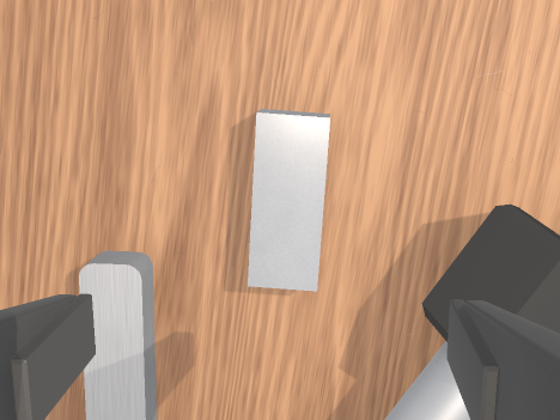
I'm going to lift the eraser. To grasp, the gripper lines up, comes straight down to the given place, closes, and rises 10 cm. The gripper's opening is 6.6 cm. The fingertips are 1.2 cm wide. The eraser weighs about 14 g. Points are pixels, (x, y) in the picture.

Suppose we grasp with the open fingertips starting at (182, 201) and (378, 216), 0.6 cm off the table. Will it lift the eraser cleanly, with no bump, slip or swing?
Yes
